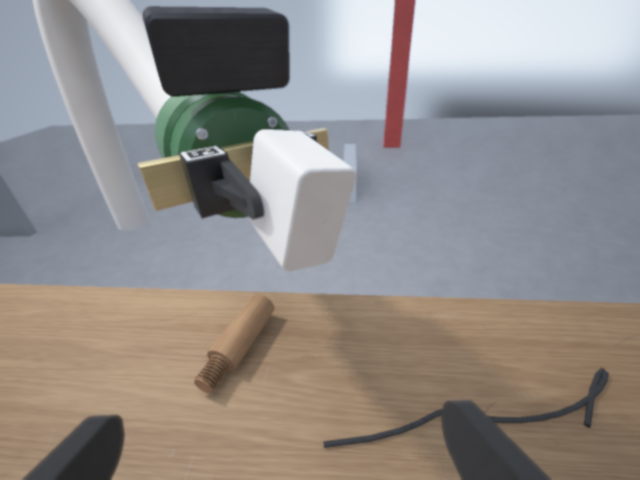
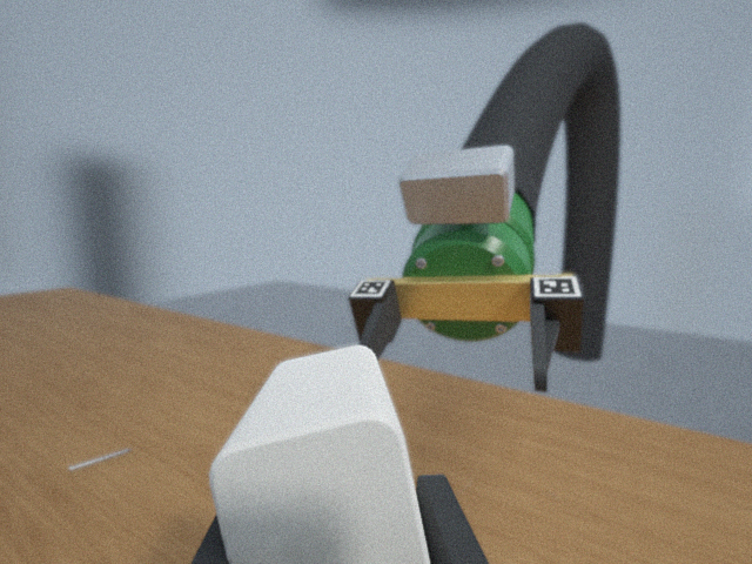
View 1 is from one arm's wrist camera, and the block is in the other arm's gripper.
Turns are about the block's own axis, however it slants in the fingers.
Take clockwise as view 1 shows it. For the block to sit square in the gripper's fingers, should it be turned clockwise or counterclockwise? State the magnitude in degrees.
counterclockwise, 12 degrees

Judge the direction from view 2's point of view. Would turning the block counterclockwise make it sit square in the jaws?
no
